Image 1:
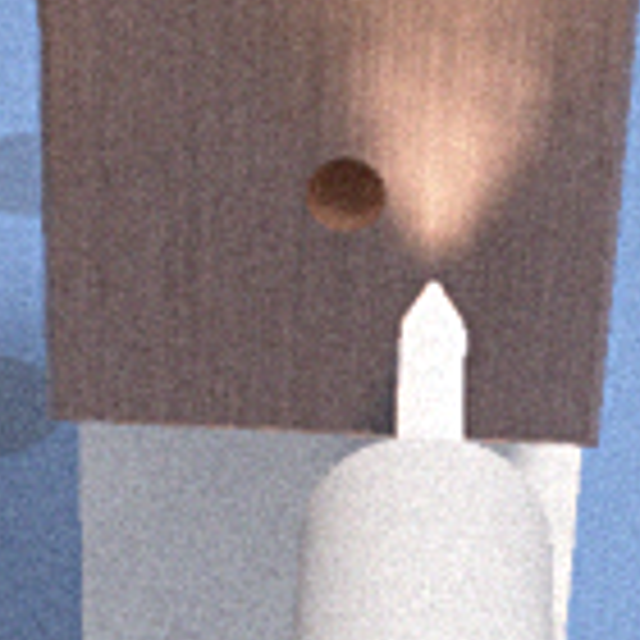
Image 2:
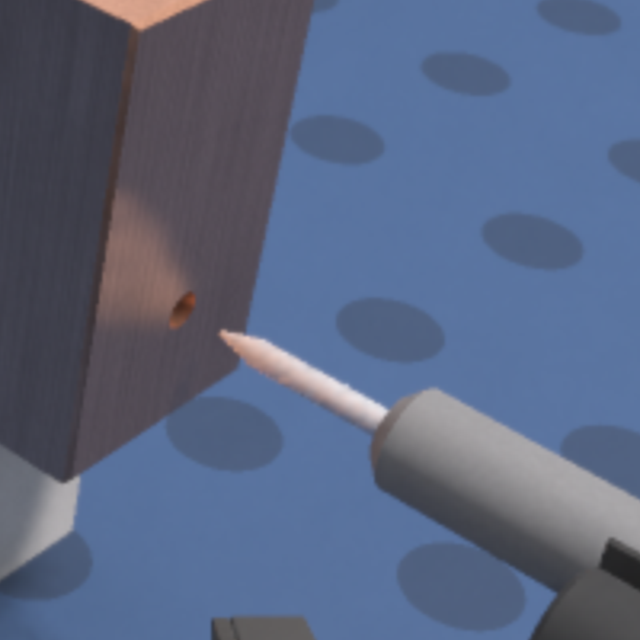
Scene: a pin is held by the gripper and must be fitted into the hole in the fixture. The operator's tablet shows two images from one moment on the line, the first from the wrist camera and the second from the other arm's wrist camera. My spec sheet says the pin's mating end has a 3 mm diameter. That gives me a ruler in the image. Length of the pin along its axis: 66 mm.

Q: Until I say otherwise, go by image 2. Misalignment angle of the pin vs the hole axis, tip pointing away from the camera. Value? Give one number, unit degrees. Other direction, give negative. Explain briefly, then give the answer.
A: Tip at [220, 332]
30 mm back along its center line: [472, 476]
If it were straight, that would be at [472, 476]
The difference has a component of 0.0 px closer to the camera
At about 3.15 px/mm, that's 0.0 / 3.15 = 0.0 mm
Its back end leans asin(0.0 / 30) = 0° that way
=> 0

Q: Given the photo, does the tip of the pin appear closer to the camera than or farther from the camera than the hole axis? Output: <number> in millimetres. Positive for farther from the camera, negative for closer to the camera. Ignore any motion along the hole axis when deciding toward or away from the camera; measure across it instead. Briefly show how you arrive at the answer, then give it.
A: Image 2: tip at [220, 332], hole at [182, 310]
Image 1: tip at [433, 286], hole at [346, 194]
Let g be the gap along the axis, d the offset away from image 2's camera, and s the offset downward in image 2
s ≈ 0.1 mm
In image 2 it looks 4.5 mm out along the axis: 0.9 g + 0.44 d = 4.5
In image 1 it looks 4.8 mm across the axis (right is positive): 0.8 d - 0.6 s = 4.8
Solving: g = 2.0 mm, d = 6.1 mm
=> 6.1
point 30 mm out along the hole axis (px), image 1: [318, 530]
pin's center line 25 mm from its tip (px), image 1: [424, 571]
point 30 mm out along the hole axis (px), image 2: [437, 454]
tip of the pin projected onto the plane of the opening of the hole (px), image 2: [204, 323]
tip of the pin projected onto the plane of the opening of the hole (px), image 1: [434, 266]

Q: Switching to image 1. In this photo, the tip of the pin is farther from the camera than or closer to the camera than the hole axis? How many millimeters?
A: farther, 3.8 mm

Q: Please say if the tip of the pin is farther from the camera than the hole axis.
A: yes

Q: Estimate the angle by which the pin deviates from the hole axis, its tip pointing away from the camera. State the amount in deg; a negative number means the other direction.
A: 0
